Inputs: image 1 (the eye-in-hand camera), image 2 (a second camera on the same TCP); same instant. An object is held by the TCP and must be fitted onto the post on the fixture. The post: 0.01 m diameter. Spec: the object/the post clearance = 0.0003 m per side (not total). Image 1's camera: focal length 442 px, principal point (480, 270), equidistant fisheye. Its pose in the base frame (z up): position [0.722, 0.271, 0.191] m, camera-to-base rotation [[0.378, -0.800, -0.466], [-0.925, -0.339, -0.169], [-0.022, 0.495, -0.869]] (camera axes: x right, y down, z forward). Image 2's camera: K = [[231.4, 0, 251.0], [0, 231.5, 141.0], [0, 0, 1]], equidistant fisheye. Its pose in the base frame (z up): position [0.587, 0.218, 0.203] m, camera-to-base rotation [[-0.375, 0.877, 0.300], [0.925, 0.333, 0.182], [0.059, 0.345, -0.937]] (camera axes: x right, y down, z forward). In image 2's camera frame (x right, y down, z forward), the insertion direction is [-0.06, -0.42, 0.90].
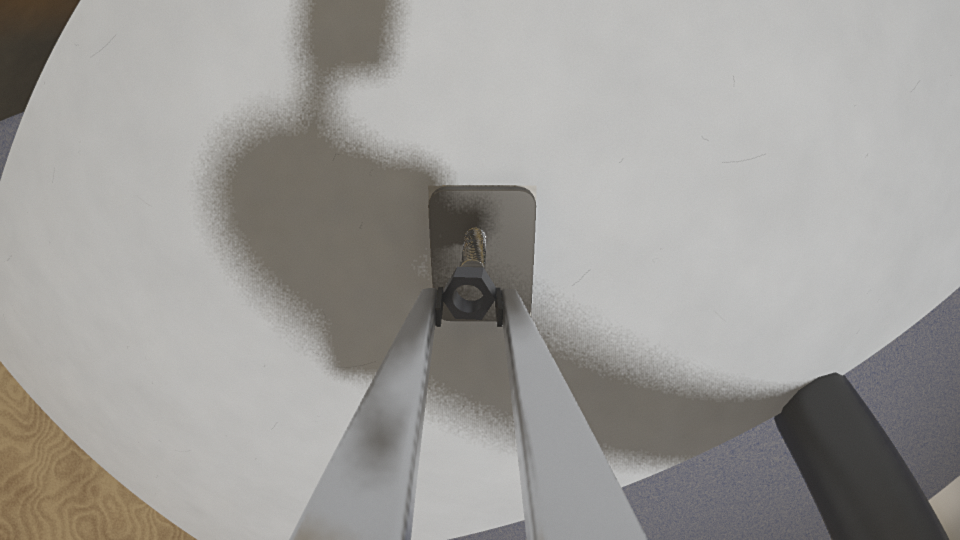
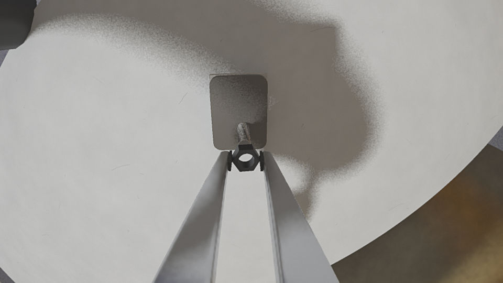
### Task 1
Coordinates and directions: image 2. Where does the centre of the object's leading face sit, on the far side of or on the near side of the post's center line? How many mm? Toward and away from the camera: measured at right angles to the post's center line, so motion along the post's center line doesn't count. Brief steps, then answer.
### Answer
Image 2: leading end at (245, 154), post at (244, 145)
Image 1: leading end at (470, 287), post at (472, 271)
Let g be the gap along the axis, d the offset away from image 2's camera, and s the offset to the right in image 2
s ≈ 0.0 mm
In image 2 it looks 6.1 mm out along the axis: 0.44 g + 0.9 d = 6.1
In image 1 it looks 5.8 mm out along the axis: 0.42 g - 0.9 d + 0.13 s = 5.8
Solving: g = 13.8 mm, d = 0.0 mm
=> 0.0 mm
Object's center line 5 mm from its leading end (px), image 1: (469, 294)
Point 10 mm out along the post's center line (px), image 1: (471, 282)
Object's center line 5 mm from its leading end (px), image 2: (245, 158)
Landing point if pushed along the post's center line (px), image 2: (244, 145)
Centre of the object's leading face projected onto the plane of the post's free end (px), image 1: (472, 271)
